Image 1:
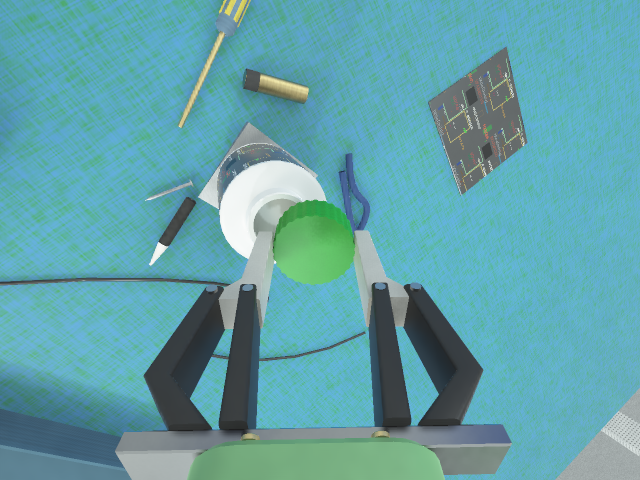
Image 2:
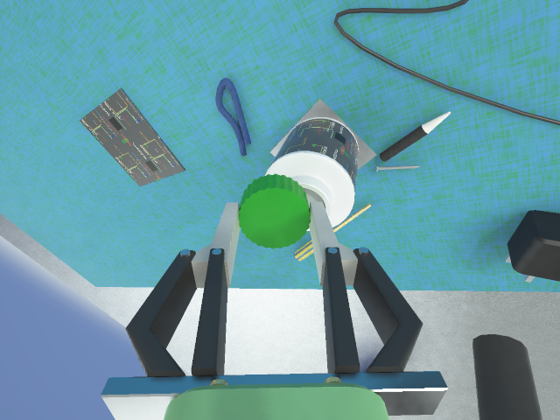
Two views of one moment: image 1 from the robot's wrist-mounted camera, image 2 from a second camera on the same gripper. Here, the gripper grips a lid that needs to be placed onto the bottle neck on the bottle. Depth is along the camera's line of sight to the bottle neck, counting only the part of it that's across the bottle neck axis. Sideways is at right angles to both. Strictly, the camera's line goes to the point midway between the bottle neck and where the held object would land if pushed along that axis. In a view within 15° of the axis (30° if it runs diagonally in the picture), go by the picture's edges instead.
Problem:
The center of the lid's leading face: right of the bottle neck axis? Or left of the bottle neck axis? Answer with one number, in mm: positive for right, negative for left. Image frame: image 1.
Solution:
14.1
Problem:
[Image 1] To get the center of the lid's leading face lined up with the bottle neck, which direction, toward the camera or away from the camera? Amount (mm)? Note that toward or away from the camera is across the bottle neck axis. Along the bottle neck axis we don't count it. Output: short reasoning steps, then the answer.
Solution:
Image 1: leading end at (313, 234), bottle neck at (280, 224)
Image 2: leading end at (274, 204), bottle neck at (302, 207)
Let g be the gap along the axis, d the offset away from image 1's camera, and s the offset to the right in image 1
s ≈ 14.1 mm
In image 1 it looks 14.4 mm out along the axis: 0.41 g + 0.91 d - 0.08 s = 14.4
In image 2 it looks 4.3 mm out along the axis: 0.61 g - 0.62 d + 0.5 s = 4.3
Solving: g = 8.8 mm, d = 13.1 mm
So: Toward, 13.1 mm
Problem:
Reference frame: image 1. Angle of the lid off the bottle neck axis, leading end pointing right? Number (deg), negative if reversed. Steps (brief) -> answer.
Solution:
Leading end at (313, 234)
10 mm back along its center line: (314, 243)
If it were straight, that would be at (318, 241)
The difference has a component of 5.0 px left
At about 1.72 px/mm, that's 5.0 / 1.72 = 2.9 mm
Its back end leans asin(2.9 / 10) = 17° that way, so its leading end points right
So: 17
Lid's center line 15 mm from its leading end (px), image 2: (274, 216)
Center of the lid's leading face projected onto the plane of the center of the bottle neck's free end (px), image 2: (277, 197)
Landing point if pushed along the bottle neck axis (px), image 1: (310, 228)
